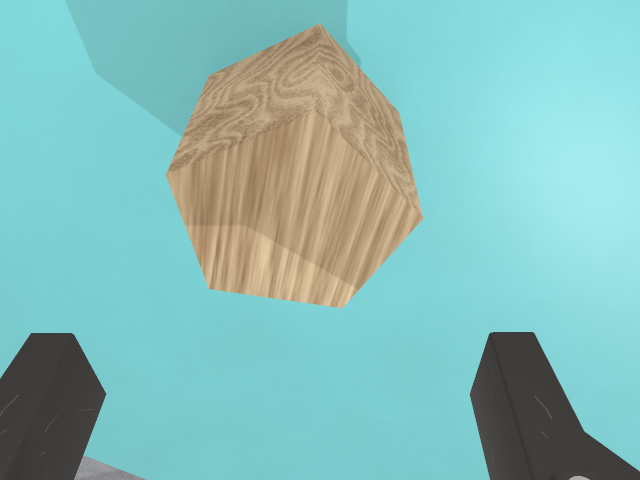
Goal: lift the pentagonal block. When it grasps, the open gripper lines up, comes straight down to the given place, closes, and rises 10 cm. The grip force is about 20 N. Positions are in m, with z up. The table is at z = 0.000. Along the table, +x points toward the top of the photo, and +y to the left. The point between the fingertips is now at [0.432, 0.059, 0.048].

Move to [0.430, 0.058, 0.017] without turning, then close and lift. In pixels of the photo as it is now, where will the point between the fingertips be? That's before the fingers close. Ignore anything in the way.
[293, 268]

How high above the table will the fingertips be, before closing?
0.017 m

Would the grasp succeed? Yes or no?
No

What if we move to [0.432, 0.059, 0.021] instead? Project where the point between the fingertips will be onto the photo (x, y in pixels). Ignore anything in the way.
[290, 272]
